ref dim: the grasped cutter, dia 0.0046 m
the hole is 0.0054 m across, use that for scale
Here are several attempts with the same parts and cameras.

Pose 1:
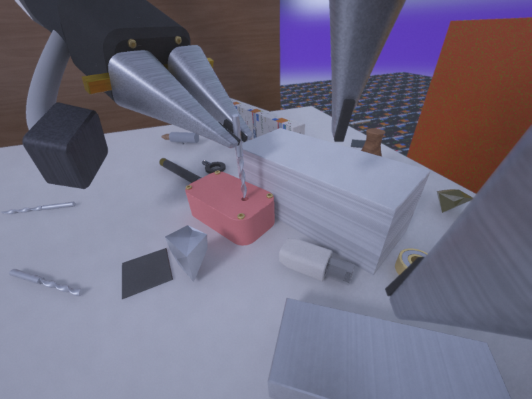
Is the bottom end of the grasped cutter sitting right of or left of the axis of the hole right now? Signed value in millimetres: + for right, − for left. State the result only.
0

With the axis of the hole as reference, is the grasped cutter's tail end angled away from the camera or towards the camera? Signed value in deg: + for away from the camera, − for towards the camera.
0

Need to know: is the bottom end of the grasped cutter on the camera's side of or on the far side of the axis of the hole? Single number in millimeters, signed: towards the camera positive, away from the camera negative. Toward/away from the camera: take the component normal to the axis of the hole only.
0

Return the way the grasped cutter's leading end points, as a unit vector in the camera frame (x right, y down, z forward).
[0.04, 0.81, 0.58]

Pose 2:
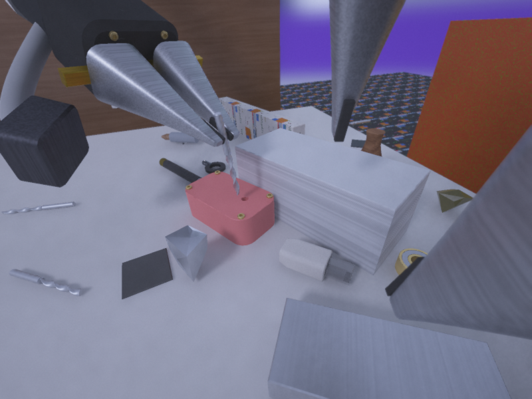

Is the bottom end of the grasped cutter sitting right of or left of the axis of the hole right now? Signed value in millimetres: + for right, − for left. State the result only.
-5

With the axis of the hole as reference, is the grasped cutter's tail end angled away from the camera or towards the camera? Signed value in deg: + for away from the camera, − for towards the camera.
-5

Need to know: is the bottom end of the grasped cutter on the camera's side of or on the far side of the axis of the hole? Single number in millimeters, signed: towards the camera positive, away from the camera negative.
1

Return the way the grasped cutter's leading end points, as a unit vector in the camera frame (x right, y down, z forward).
[0.12, 0.75, 0.65]

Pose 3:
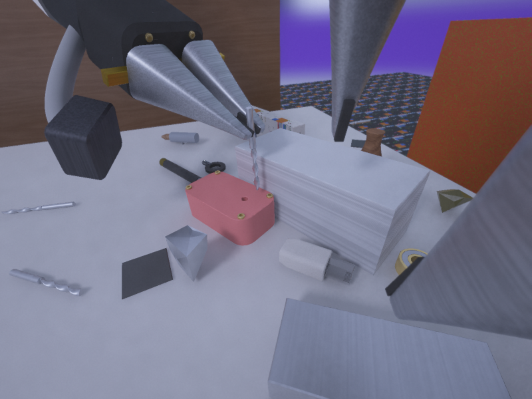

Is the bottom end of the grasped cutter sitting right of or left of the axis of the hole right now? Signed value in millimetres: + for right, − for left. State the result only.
10

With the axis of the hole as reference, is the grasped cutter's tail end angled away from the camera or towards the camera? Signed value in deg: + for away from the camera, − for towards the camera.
1

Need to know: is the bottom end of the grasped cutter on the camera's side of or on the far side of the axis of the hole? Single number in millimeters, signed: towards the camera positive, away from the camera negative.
-5

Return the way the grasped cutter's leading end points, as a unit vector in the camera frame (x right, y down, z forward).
[0.07, 0.82, 0.57]

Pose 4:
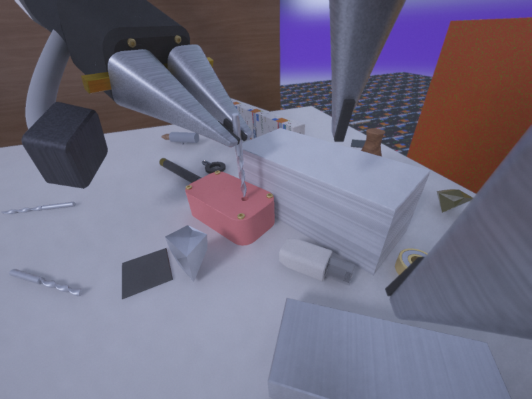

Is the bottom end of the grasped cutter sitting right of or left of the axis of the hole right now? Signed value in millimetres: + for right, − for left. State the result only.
0

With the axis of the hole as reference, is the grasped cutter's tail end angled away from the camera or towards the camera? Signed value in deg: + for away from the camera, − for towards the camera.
0

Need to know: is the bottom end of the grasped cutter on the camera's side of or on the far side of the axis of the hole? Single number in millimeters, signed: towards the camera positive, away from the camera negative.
0

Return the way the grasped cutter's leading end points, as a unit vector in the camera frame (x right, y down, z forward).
[0.04, 0.81, 0.58]

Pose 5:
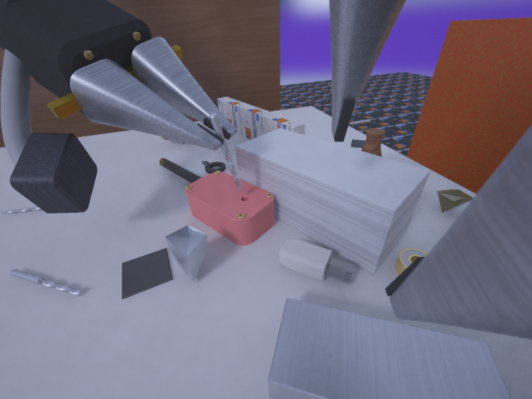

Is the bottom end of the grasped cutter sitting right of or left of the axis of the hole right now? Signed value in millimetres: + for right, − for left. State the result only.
-3

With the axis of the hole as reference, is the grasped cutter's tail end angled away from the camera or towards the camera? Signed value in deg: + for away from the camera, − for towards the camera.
-8

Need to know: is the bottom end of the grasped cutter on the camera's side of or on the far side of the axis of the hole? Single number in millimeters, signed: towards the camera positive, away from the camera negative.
-3

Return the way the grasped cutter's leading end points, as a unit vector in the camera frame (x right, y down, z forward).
[0.19, 0.69, 0.70]

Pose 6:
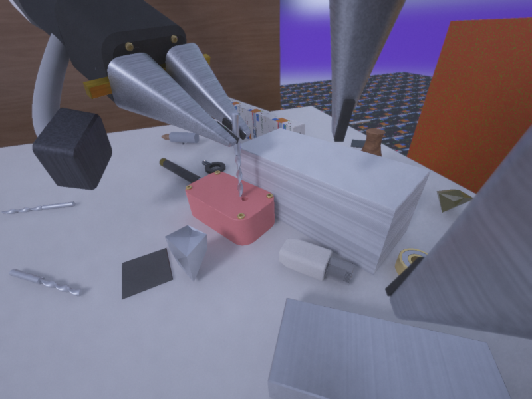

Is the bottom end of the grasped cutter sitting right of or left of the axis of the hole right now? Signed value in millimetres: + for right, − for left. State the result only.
-3

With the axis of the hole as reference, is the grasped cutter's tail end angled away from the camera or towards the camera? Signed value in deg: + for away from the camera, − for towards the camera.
3

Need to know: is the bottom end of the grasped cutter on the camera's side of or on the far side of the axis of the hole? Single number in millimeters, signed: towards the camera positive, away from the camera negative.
-3

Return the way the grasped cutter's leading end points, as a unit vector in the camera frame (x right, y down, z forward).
[0.01, 0.84, 0.54]

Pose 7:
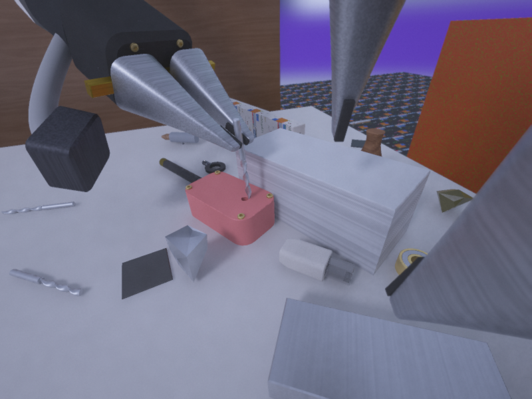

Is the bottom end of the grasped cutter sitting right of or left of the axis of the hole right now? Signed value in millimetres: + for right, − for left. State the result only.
3

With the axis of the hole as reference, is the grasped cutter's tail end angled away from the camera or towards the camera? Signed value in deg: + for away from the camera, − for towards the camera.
-2

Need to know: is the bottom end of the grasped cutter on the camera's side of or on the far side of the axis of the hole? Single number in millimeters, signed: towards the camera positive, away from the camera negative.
-1

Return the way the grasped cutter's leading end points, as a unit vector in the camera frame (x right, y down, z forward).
[0.09, 0.78, 0.62]

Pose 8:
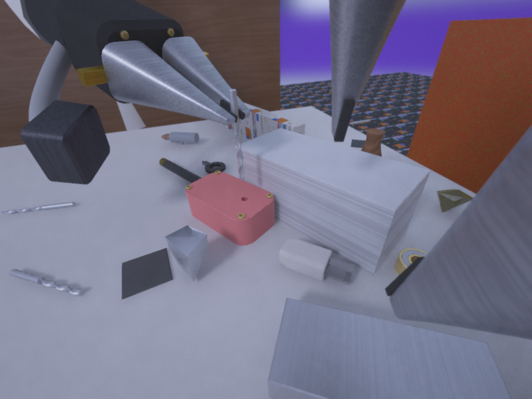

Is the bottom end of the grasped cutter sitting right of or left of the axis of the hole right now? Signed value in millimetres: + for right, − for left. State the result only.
0

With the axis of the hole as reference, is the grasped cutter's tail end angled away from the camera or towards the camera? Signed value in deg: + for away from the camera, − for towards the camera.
0

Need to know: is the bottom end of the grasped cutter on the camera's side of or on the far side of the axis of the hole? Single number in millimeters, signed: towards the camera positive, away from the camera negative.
-2

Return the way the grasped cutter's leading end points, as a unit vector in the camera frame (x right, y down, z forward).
[0.04, 0.81, 0.58]
